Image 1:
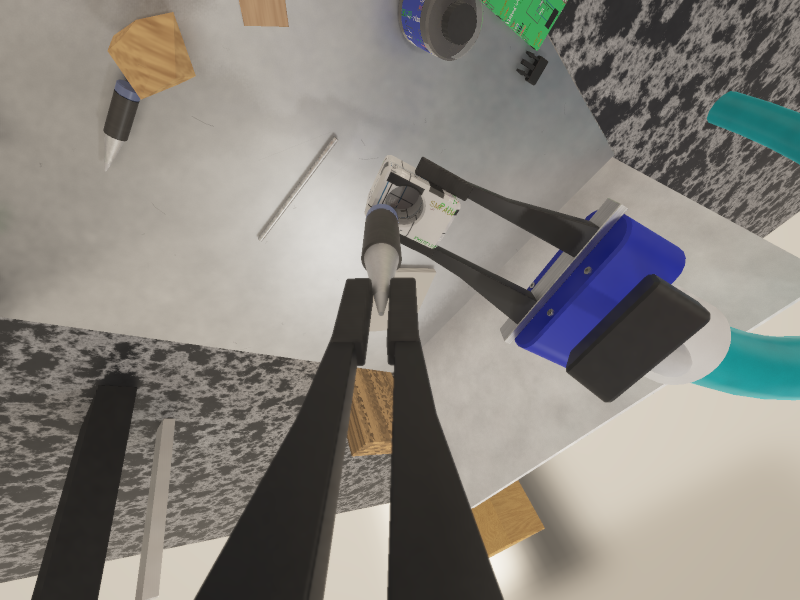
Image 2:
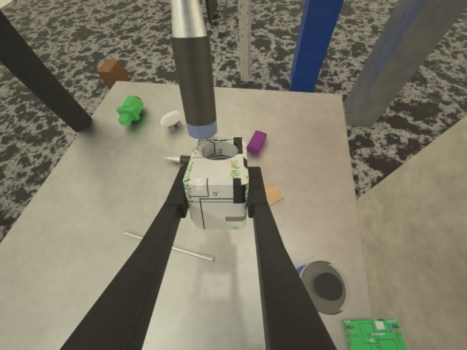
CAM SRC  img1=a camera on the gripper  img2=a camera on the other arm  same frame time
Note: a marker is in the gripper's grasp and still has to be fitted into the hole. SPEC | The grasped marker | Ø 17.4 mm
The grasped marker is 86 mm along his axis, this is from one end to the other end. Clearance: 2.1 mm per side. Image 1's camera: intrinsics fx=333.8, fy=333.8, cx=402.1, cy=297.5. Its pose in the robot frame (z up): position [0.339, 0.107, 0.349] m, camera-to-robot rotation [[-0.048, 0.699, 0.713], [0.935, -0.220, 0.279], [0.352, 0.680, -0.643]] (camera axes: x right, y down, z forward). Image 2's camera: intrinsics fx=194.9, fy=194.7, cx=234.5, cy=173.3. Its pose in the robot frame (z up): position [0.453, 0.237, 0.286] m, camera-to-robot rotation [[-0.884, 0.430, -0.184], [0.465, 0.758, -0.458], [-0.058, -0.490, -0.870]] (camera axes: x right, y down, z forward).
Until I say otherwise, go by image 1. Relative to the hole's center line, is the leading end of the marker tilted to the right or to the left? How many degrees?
left, 1°

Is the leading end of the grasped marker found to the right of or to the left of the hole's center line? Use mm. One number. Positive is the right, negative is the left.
-12.3

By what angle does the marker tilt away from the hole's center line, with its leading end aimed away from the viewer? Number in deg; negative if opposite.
-2

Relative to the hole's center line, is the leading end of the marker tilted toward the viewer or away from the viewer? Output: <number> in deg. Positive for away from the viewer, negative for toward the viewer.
-2

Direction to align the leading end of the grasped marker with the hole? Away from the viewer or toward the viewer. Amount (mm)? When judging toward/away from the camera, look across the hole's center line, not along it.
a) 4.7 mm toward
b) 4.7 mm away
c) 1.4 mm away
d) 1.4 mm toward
a

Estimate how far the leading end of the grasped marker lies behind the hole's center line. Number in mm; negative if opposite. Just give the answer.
4.7
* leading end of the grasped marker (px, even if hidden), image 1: (381, 218)
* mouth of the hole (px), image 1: (404, 206)
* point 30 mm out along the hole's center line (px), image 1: (406, 225)
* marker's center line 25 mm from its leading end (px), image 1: (381, 237)
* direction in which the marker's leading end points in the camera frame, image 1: [-0.05, -0.56, 0.83]
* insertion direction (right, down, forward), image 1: [-0.03, -0.53, 0.84]
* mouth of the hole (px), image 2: (219, 148)
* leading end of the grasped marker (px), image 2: (203, 132)
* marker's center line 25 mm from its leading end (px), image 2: (197, 88)
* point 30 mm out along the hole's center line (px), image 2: (216, 94)
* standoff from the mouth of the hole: 5.8 mm
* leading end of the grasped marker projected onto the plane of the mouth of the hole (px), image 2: (204, 141)
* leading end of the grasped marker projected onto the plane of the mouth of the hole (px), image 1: (382, 215)
